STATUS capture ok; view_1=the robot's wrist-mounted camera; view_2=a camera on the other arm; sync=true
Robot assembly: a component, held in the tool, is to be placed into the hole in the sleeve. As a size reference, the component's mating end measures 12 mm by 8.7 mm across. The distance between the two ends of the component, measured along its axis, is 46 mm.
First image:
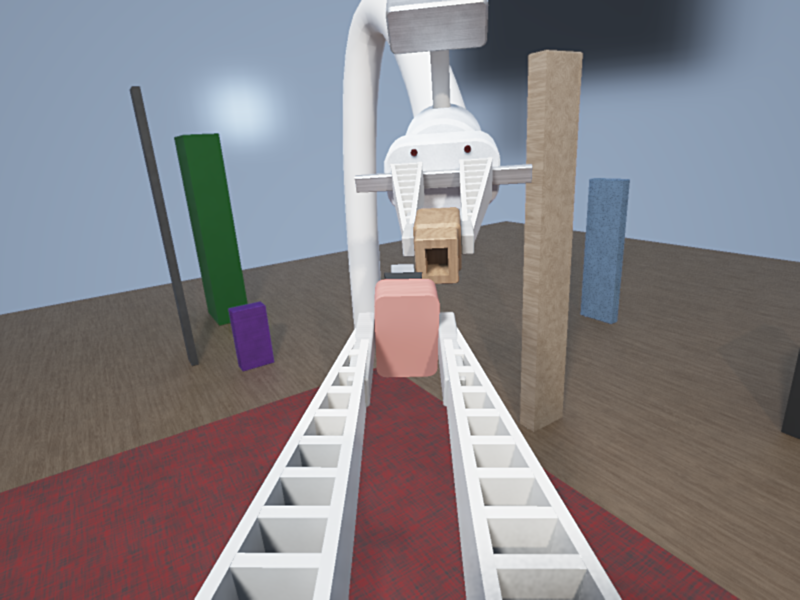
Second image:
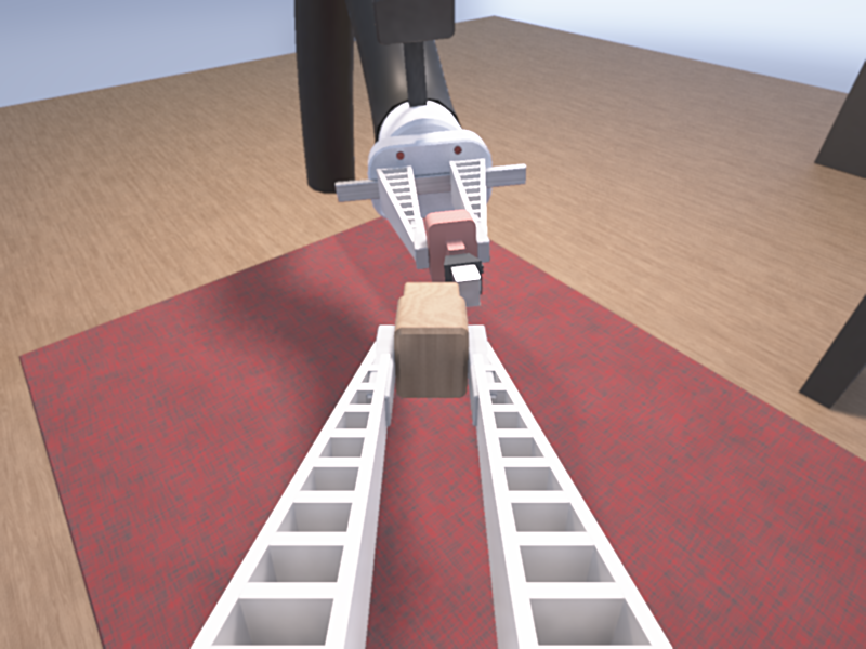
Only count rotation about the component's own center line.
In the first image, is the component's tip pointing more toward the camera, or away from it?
Away
